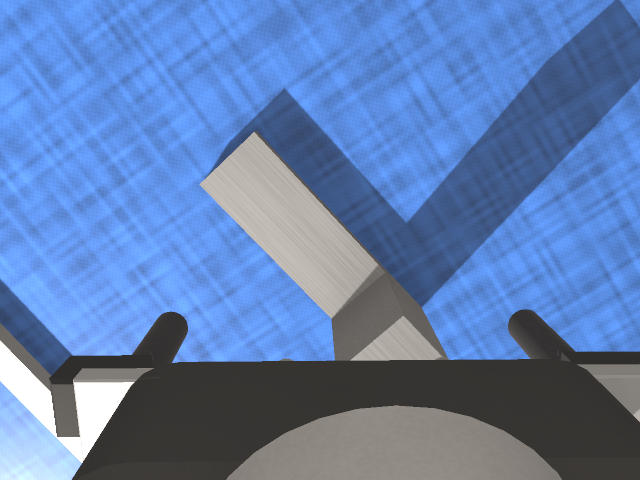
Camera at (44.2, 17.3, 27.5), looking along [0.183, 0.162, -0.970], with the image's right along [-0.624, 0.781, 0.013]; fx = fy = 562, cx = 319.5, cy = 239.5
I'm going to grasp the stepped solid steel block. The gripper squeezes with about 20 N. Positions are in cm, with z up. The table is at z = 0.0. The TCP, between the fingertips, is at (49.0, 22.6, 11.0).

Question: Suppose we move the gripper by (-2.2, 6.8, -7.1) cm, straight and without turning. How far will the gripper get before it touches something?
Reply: About 9.3 cm

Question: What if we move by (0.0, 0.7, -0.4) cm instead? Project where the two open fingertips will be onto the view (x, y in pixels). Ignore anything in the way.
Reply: (209, 336) and (520, 333)

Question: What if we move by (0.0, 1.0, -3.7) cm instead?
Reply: (229, 303) and (494, 302)

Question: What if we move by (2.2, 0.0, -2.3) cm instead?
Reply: (166, 346) and (444, 344)

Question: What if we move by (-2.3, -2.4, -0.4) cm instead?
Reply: (171, 221) and (499, 220)

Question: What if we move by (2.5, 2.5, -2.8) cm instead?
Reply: (220, 384) and (486, 381)

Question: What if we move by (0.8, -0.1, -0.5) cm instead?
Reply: (175, 335) and (483, 333)

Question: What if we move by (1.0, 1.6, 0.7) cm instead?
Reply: (207, 390) and (531, 387)
